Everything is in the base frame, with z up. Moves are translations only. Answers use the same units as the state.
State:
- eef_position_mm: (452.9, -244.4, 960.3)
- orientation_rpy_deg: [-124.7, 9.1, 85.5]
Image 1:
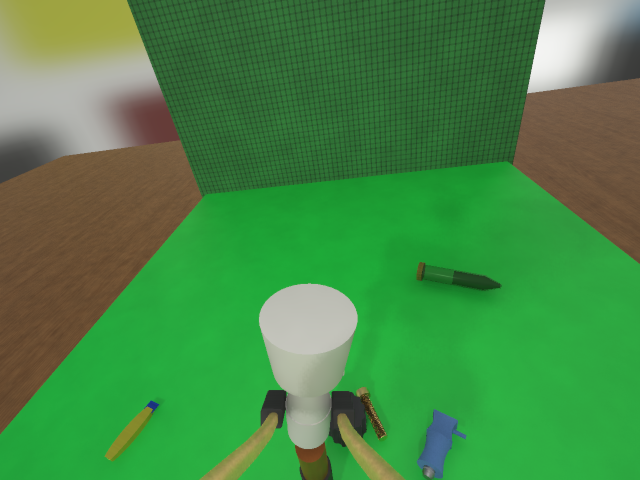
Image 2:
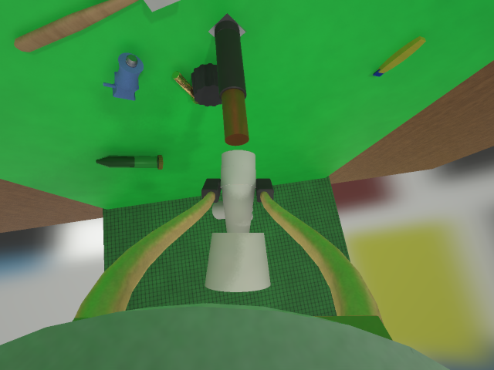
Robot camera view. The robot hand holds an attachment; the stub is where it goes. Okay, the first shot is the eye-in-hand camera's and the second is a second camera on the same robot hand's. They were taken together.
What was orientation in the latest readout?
[-124.7, 9.1, 85.5]

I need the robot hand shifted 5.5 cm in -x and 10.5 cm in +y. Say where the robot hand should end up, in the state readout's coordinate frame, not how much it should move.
(397.9, -139.4, 960.3)
